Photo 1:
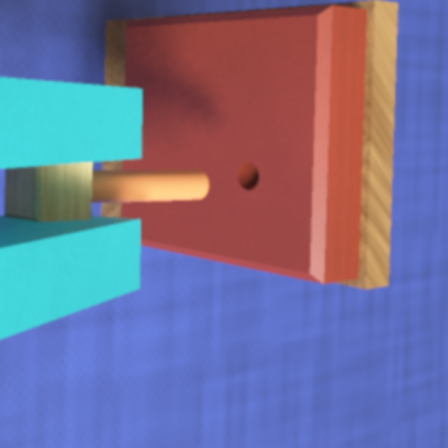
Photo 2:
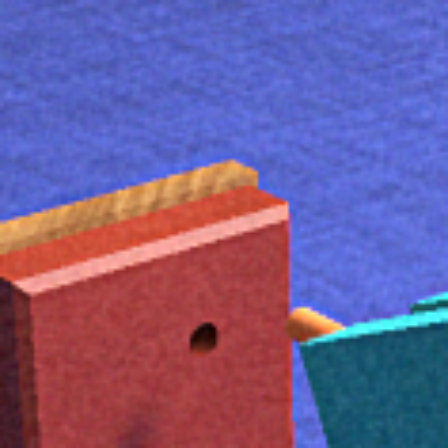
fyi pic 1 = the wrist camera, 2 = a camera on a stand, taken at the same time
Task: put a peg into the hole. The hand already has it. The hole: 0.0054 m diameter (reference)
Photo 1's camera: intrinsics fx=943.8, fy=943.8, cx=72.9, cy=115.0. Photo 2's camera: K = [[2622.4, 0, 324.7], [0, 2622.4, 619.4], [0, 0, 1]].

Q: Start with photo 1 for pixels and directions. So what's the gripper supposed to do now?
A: Move the peg 1.0 mm up in the image and 10.5 mm away from the camera. Then push it straight in.
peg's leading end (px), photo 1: [197, 184]
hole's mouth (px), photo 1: [248, 176]
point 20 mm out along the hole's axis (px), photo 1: [170, 179]
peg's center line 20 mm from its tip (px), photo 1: [105, 186]
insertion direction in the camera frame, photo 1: [0.79, 0.01, 0.61]
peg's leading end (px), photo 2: [299, 324]
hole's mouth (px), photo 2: [204, 339]
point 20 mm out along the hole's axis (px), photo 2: [285, 382]
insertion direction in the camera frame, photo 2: [-0.62, -0.38, 0.69]
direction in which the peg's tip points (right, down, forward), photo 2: [-0.60, -0.38, 0.70]
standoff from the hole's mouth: 23.9 mm
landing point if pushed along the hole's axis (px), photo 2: [200, 274]
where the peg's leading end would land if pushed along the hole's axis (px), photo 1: [292, 179]
